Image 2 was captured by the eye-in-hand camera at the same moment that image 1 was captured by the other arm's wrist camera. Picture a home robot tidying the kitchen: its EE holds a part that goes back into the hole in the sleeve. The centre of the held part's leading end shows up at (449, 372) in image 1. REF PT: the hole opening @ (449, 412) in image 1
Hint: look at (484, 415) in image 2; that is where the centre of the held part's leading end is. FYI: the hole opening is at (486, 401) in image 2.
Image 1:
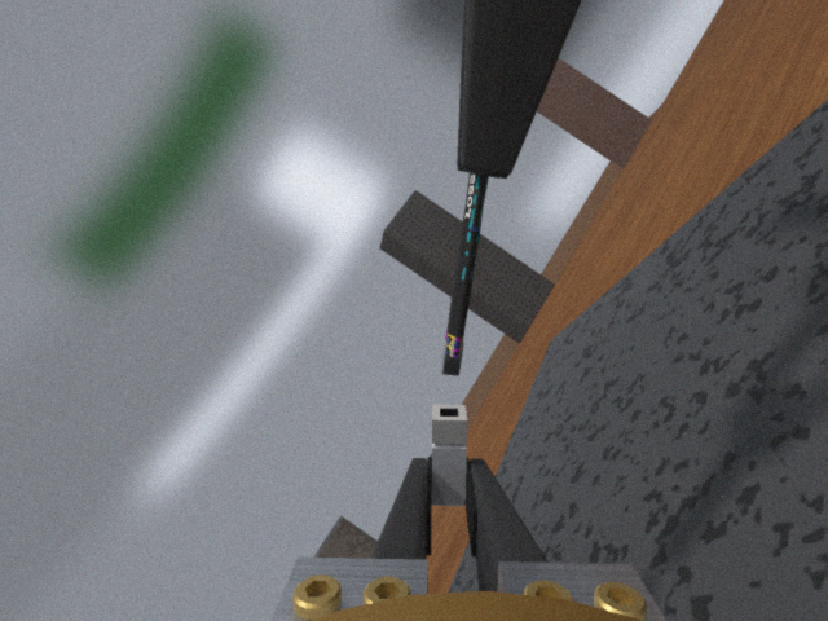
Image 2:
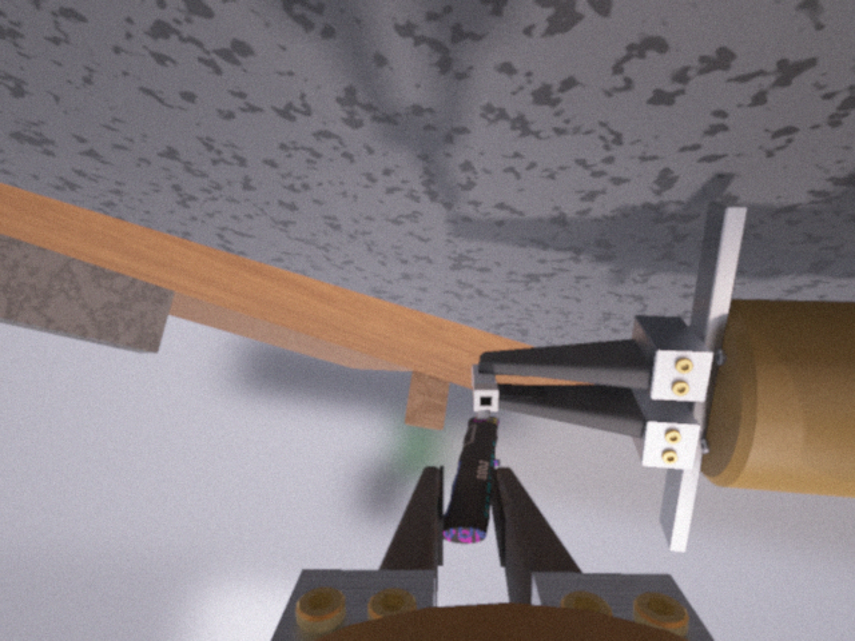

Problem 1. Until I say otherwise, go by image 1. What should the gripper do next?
Tilt the part's back end 7.5° to the left and 7.5° nearer to the camera, pivoting on its tip. Turn it 5.8° clockwise, as seen from its back end. Move the part 1.0 mm nearer to the camera. Then slide it straight in.
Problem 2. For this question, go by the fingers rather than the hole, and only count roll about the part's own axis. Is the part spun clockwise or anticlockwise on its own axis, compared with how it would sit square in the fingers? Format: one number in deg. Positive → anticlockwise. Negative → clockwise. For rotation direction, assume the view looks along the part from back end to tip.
5.4
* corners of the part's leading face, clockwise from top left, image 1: (439, 369), (456, 371), (459, 376), (441, 374)
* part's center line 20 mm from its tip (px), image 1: (461, 289)
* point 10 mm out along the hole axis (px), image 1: (449, 373)
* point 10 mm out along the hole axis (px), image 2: (487, 415)
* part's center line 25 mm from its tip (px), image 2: (478, 448)
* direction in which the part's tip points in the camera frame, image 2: [0.18, -0.20, 0.96]
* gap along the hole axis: 9.7 mm
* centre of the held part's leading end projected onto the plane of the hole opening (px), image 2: (483, 401)
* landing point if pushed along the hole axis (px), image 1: (448, 410)
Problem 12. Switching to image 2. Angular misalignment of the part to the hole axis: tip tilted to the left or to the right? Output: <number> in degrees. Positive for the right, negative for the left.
6.2
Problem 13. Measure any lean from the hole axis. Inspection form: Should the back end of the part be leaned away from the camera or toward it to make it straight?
The back end should be leaned 8.6° away from the camera.
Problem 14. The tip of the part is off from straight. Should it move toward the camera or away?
toward
